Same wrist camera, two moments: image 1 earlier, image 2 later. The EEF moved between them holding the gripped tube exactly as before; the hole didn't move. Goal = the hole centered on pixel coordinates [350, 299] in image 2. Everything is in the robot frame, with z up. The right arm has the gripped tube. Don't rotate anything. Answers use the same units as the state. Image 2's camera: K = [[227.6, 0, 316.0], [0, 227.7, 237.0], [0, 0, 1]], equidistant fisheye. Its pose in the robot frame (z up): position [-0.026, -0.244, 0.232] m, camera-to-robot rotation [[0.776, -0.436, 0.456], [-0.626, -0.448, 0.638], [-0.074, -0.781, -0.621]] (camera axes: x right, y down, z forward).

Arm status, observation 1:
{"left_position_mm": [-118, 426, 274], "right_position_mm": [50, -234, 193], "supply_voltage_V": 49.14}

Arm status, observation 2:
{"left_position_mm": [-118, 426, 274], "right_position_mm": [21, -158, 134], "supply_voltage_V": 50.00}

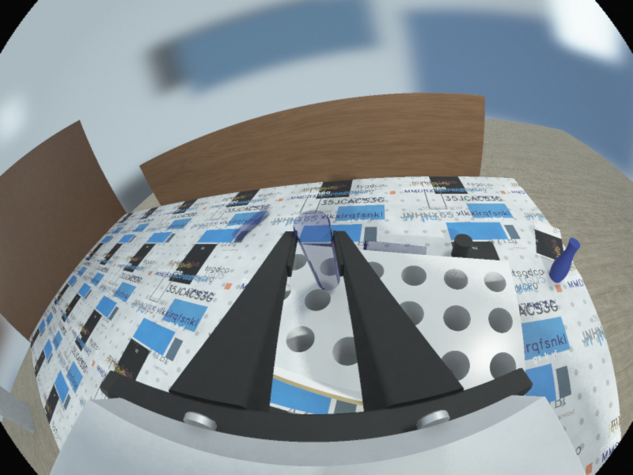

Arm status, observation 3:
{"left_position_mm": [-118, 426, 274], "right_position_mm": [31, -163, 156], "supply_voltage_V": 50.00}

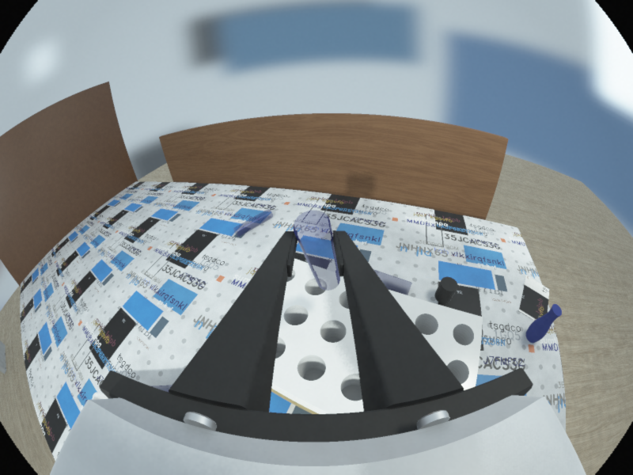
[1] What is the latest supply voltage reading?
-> 50.00 V
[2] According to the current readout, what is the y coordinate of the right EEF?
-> -163 mm
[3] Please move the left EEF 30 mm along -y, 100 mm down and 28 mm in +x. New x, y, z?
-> [-90, 396, 174]
